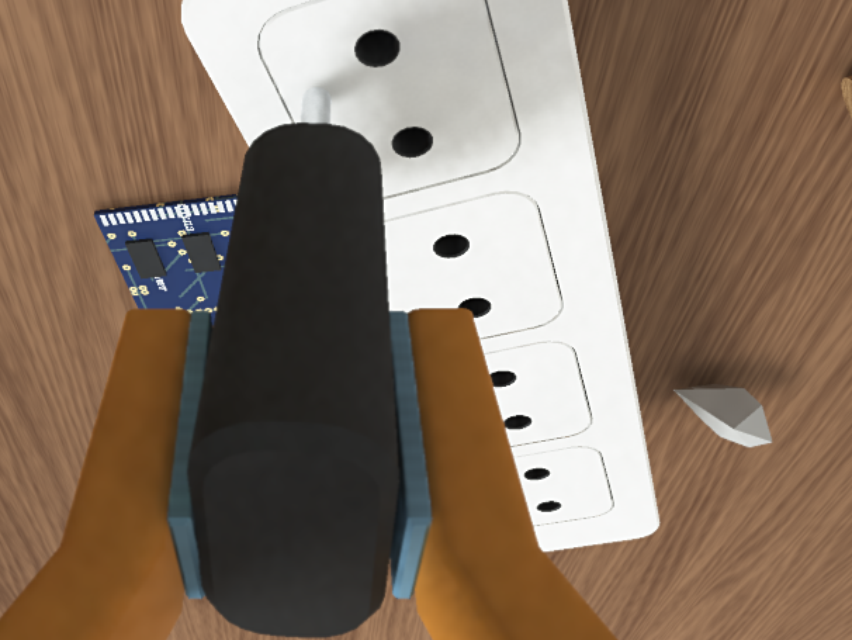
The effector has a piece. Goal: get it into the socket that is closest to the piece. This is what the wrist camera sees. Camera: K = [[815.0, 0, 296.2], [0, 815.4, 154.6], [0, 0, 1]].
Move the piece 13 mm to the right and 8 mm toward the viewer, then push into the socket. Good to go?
No. Swing the piece's rear end 2° to the right and 8° away from the viewer, pivoting on its tip. Twist it 20° anticlockwise, as seen from its rear end. Then make that move, and slide it straight in.
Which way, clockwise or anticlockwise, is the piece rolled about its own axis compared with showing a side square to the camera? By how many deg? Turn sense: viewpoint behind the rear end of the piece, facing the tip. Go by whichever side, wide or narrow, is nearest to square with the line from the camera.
Anticlockwise, 2°
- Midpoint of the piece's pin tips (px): (316, 150)
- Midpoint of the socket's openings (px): (395, 97)
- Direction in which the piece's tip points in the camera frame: [0.05, -0.57, 0.82]
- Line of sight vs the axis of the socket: 39°
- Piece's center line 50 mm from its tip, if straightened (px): (323, 453)
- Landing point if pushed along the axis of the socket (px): (315, 143)
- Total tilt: 8°
